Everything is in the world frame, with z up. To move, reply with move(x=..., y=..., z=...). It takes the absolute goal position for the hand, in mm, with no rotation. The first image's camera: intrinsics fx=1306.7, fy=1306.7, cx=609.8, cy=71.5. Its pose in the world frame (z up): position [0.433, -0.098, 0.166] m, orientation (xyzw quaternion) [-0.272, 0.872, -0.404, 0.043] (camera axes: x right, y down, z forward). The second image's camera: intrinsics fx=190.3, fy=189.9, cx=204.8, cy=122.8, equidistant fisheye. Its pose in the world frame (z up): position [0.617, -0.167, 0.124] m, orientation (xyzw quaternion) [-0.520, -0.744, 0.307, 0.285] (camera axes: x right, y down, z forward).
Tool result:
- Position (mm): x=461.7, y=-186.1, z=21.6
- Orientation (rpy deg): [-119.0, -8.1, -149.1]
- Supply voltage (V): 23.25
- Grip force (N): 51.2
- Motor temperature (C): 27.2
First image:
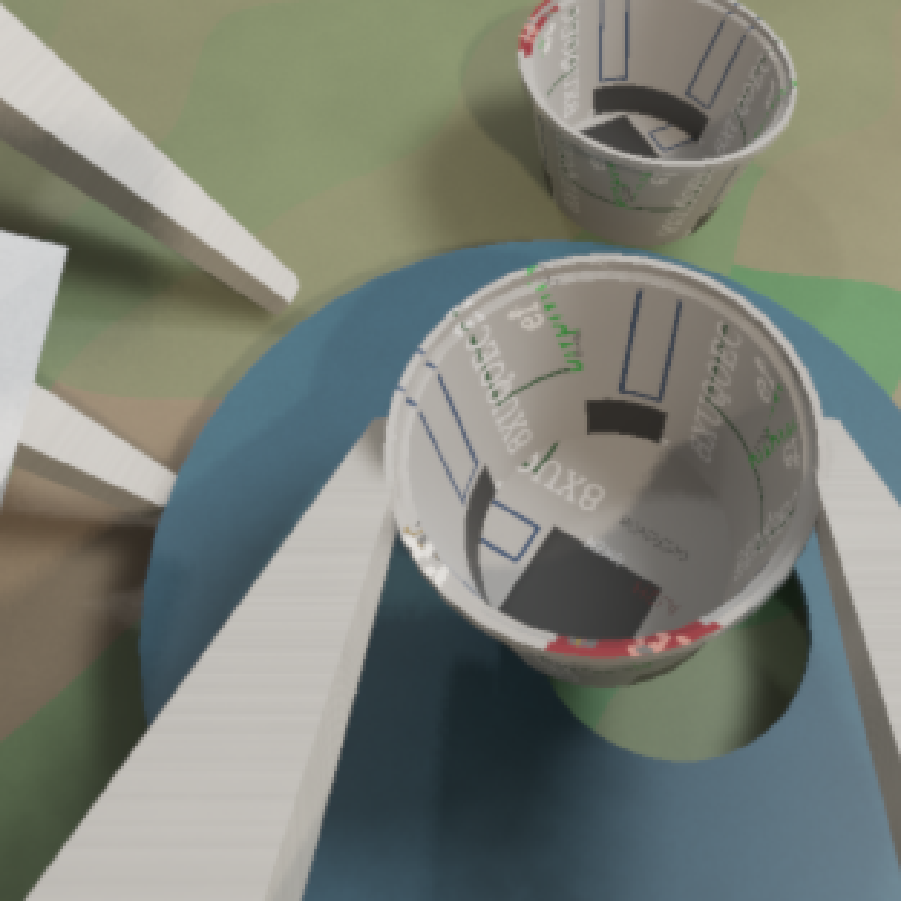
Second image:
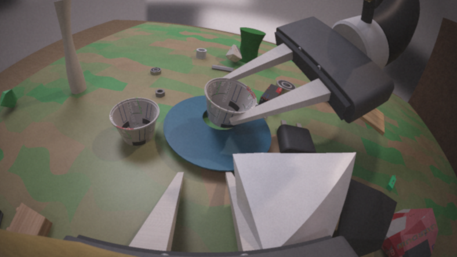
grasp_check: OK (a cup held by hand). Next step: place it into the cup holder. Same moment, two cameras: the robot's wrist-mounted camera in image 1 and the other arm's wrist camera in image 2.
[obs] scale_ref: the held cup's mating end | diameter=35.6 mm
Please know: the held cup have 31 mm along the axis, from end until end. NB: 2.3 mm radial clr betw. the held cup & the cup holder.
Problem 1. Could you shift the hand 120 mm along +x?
move(x=581.7, y=-186.1, z=21.6)
